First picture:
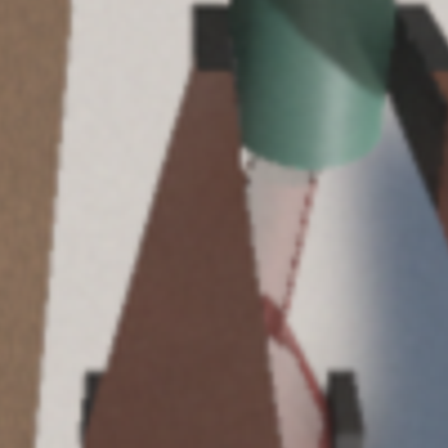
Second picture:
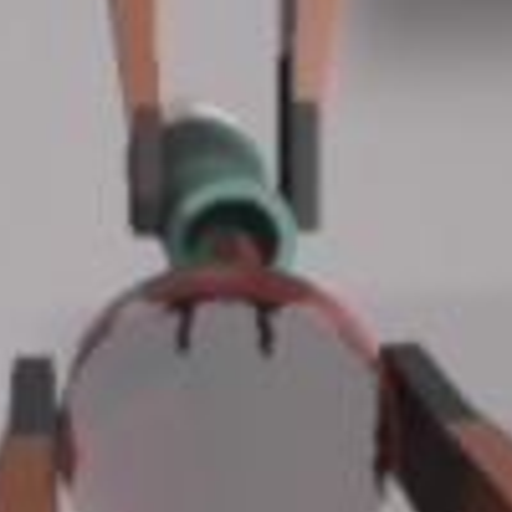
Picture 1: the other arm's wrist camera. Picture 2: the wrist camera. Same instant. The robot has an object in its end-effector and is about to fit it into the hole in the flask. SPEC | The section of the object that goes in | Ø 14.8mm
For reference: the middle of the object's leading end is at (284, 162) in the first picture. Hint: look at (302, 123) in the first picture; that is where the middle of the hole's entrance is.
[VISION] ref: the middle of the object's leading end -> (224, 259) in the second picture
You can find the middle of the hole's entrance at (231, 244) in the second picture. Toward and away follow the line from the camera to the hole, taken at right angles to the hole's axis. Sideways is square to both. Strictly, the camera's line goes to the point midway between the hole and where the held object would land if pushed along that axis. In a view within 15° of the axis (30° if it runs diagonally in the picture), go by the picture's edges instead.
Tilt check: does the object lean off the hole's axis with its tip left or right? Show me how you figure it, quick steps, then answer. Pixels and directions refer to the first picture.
Tip at (284, 162)
20 mm back along its center line: (263, 249)
If it were straight, that would be at (279, 254)
The difference has a component of 16.3 px left
At about 5.79 px/mm, that's 16.3 / 5.79 = 2.8 mm
Its back end leans asin(2.8 / 20) = 8° that way, so its tip points right
Answer: Right
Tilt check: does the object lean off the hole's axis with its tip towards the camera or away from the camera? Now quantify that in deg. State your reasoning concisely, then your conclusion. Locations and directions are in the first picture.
Tip at (284, 162)
20 mm back along its center line: (263, 249)
If it were straight, that would be at (279, 254)
The difference has a component of 2.8 px away from the camera
At about 3.97 px/mm, that's 2.8 / 3.97 = 0.7 mm
Its back end leans asin(0.7 / 20) = 2° that way, so its tip points towards the camera
Answer: Towards, 2°
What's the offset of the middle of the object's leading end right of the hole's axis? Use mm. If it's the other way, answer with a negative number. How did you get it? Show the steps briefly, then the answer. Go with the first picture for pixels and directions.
Tip at (284, 162), hole at (302, 123)
Gap along the axis ≈ 8.3 mm
Pushed straight in, it lands at (287, 121)
Its miss has a component of 15.7 px left
Scale that way ≈ 6.29 px/mm
Offset = 15.7 / 6.29 = 2.5 mm
Answer: -2.5
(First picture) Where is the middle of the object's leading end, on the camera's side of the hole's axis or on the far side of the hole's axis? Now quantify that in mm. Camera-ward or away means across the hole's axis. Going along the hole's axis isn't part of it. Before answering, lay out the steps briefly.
The first picture: tip at (284, 162), hole at (302, 123)
The second picture: tip at (224, 259), hole at (231, 244)
Let g be the gap along the axis, d the offset away from the first picture's camera, and s the offset to the right in the first picture
s ≈ -2.5 mm
In the first picture it looks 6.6 mm out along the axis: 0.82 g - 0.58 d - 0.01 s = 6.6
In the second picture it looks 1.8 mm out along the axis: 0.29 g + 0.9 d + 0.33 s = 1.8
Solving: g = 8.2 mm, d = 0.3 mm
Answer: Far side, 0.3 mm
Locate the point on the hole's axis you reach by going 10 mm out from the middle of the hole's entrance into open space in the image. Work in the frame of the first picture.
(299, 172)
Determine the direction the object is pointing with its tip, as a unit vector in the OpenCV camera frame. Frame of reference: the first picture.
[0.13, -0.84, -0.53]
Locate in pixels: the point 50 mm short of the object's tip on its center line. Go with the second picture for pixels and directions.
(223, 372)
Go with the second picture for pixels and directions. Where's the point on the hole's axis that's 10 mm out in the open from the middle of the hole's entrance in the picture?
(239, 258)
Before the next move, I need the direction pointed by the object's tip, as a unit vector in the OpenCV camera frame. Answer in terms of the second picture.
[0.13, -0.36, 0.92]
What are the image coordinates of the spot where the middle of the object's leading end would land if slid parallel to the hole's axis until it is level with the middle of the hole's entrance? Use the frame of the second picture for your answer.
(218, 247)
